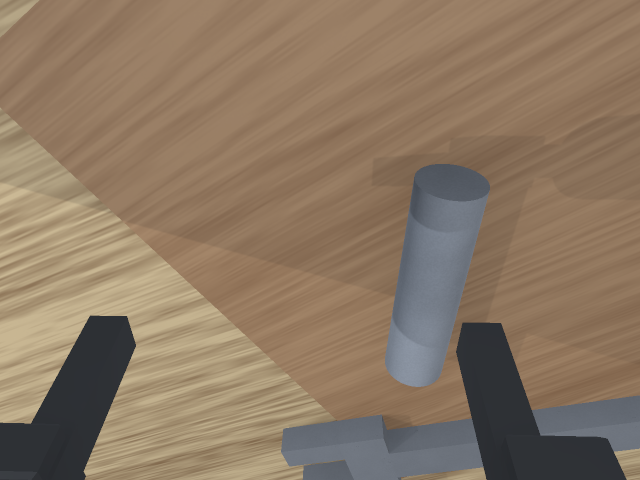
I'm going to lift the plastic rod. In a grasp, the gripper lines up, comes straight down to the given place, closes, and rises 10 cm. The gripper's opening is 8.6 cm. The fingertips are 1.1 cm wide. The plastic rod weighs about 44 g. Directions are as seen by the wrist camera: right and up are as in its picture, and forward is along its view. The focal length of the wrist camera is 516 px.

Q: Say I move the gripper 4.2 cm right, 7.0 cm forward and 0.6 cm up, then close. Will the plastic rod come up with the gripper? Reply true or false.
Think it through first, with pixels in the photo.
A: Open fingertips: (300, 285) and (516, 288)
Their height above the table: 1.3 cm
Way in: clear.
The fingers overlap it by 1.3 cm from their tips.
Width at the pads: 2.5 cm
Once gripped, the pads press on it about 5° from head-on.
Weight: about 44 g
Center of mass: (429, 284), 0.1 cm horizontally from the middle of where it's gripped
The pads can hold that.
Answer: true
